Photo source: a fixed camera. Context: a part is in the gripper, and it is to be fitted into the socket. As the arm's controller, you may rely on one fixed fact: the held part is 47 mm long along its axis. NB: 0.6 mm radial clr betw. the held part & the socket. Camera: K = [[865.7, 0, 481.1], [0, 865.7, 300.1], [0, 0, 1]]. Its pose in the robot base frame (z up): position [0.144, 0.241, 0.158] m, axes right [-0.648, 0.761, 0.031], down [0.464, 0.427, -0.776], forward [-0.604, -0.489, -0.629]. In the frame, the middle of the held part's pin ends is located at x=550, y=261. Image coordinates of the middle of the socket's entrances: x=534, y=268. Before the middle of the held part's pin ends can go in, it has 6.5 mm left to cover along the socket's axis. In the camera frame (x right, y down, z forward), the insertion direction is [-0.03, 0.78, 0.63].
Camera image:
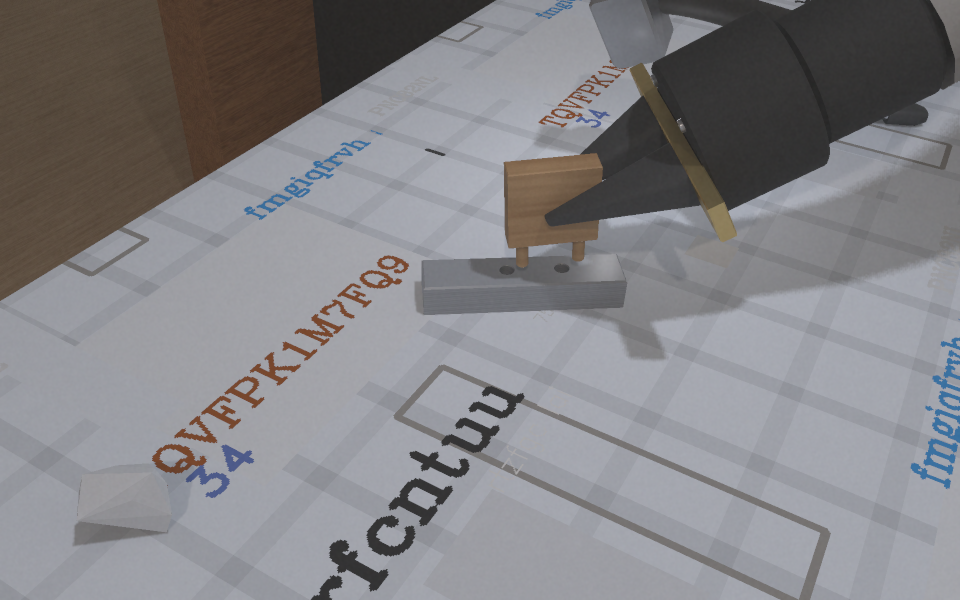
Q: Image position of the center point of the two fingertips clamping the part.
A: x=543, y=210
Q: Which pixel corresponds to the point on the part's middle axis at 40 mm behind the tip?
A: x=552, y=179
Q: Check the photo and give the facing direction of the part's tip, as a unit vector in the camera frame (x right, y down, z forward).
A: [0.03, 0.75, 0.66]
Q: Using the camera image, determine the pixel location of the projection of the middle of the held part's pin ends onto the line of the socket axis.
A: x=535, y=256
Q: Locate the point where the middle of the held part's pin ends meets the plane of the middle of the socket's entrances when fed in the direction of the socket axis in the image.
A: x=548, y=274
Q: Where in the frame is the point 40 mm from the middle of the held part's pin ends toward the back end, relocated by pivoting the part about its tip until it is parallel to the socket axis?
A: x=558, y=177
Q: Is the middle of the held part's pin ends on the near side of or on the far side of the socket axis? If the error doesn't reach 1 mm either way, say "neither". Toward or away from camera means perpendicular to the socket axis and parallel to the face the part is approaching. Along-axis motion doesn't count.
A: Near side
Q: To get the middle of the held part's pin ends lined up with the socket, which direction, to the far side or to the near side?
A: Far side
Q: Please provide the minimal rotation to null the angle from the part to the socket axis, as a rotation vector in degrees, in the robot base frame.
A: [-1, -4, 0]
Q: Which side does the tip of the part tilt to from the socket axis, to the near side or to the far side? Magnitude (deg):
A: Far side, 3 deg
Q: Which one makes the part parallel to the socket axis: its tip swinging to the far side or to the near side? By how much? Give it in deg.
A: Near side, 3 deg
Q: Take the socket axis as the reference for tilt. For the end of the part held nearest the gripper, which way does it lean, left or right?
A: left
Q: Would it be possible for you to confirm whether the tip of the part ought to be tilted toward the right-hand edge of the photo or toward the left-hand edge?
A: It ought to be tilted toward the left-hand edge.
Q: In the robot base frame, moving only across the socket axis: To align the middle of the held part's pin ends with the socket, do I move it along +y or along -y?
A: -y
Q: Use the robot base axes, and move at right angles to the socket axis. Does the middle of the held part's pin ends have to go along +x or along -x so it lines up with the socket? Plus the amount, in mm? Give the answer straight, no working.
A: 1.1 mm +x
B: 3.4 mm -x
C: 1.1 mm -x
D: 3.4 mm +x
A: A
